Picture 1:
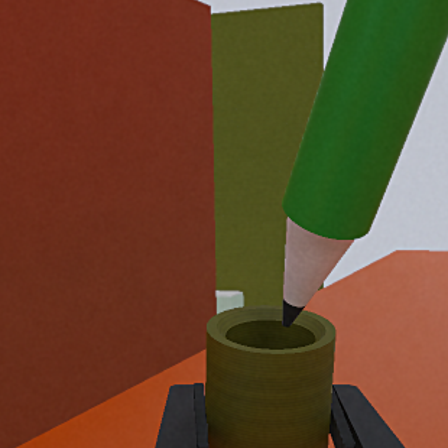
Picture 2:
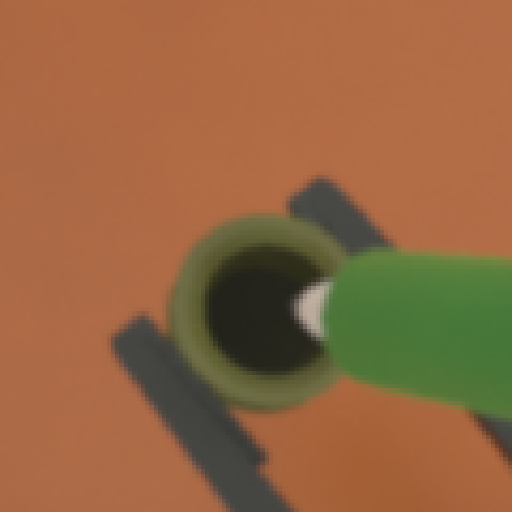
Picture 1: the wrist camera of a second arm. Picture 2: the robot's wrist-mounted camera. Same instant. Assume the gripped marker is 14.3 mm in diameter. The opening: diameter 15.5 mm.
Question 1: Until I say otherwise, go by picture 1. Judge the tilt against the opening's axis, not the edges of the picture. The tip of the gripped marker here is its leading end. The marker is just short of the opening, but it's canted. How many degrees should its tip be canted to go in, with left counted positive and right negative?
-14°
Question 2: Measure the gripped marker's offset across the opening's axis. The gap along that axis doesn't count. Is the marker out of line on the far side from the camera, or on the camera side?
On the camera side, 1.0 mm.
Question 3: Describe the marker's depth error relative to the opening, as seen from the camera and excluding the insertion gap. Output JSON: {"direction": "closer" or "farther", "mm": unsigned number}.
{"direction": "closer", "mm": 1.0}
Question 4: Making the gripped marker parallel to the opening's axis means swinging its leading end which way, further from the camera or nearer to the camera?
Nearer
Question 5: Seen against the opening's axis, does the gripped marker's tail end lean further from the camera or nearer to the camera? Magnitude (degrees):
Nearer, 16°
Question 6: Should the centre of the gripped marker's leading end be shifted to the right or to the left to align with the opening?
Left
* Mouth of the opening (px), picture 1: (270, 327)
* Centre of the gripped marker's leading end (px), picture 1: (286, 324)
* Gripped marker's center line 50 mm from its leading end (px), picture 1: (386, 46)
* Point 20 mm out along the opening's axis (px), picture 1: (275, 215)
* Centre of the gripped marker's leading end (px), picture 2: (296, 306)
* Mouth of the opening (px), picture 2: (271, 310)
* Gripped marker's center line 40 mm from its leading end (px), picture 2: (467, 332)
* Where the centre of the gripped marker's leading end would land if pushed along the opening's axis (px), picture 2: (295, 306)
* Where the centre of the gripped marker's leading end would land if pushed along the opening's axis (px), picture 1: (285, 330)
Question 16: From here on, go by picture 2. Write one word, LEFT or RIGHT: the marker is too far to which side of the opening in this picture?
RIGHT
